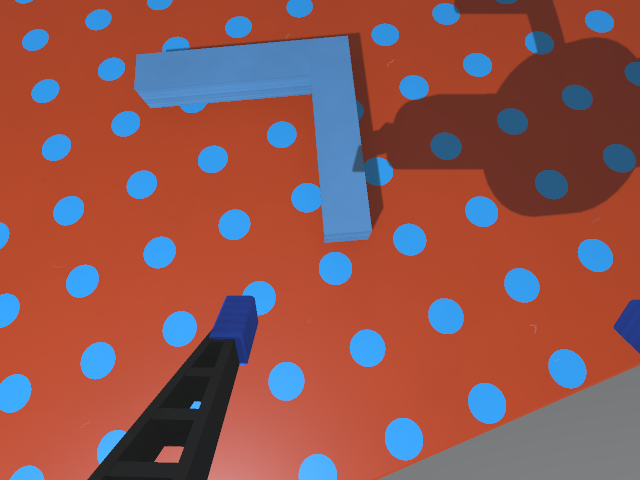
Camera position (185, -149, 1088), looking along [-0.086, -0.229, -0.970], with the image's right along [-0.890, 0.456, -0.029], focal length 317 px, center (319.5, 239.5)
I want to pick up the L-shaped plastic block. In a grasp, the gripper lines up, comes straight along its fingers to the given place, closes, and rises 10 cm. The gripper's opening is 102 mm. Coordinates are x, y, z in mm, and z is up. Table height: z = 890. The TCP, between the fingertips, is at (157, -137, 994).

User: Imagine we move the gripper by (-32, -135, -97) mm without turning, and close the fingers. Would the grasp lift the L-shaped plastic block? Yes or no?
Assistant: Yes

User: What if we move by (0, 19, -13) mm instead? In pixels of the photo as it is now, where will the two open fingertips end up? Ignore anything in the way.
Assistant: (291, 366) and (623, 372)
